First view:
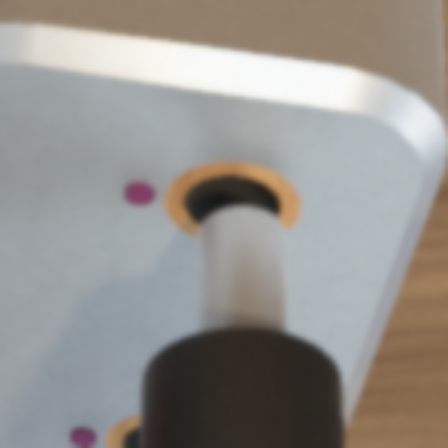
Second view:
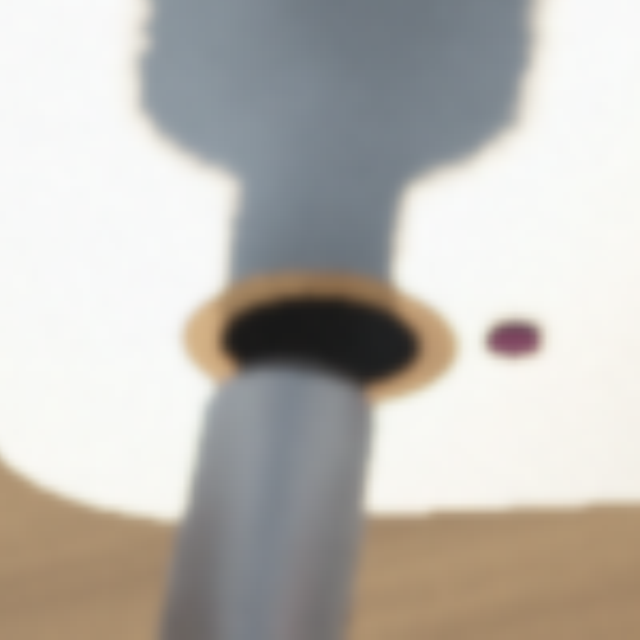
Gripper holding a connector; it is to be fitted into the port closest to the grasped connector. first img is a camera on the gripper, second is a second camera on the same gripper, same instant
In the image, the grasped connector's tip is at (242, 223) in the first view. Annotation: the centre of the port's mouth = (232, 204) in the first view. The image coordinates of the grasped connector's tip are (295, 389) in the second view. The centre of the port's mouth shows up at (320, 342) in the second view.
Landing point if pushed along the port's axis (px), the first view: (243, 204)
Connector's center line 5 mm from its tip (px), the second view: (267, 550)
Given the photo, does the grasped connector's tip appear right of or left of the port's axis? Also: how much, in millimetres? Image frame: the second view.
Left, 1 mm
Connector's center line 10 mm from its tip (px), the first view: (242, 368)
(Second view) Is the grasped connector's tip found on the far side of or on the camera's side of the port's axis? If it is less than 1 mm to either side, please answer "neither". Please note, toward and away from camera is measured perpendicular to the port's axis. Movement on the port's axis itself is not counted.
neither
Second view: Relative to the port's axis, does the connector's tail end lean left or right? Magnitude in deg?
Left, 2 degrees
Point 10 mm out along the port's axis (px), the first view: (225, 346)
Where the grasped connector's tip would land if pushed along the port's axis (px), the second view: (300, 346)
